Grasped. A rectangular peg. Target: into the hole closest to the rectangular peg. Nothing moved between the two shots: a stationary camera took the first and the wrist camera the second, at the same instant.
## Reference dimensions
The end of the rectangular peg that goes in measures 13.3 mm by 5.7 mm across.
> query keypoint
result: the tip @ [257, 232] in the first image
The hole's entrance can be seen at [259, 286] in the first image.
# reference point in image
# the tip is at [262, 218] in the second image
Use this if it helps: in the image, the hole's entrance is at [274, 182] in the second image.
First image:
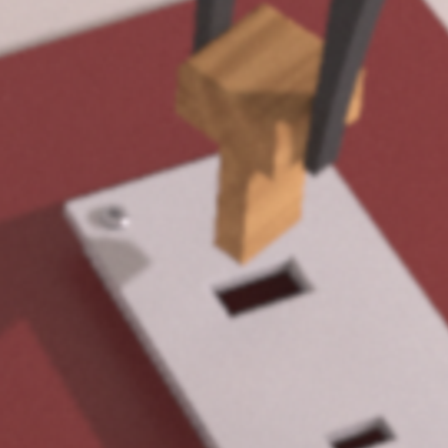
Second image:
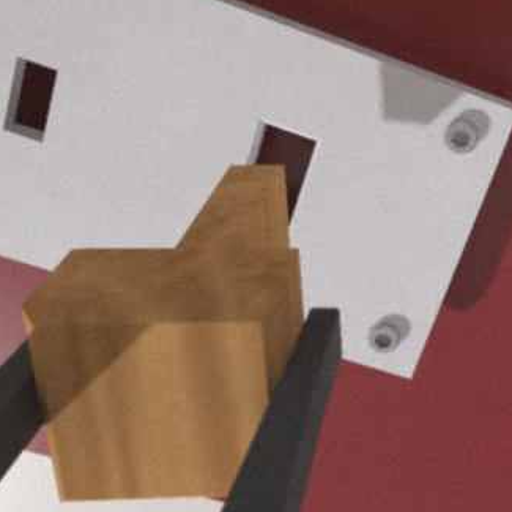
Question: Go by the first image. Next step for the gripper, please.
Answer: Tilt the rectangular peg's back end 3 deg to the right, pivoting on its tip. Twist it 19 deg clockwise, as seen from its back end. Move the rectangular peg 1.7 mm to the right. Then slide it straight in.
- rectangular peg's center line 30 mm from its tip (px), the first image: [268, 92]
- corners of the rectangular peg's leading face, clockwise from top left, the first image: [212, 245], [271, 199], [301, 220], [242, 267]
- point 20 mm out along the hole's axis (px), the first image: [274, 199]
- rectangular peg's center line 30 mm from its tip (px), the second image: [183, 370]
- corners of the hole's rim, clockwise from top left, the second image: [263, 124], [316, 142], [285, 237], [234, 220]
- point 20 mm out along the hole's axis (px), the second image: [224, 259]
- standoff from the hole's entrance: 11.5 mm
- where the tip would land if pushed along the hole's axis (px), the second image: [287, 178]
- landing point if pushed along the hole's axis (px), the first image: [248, 282]
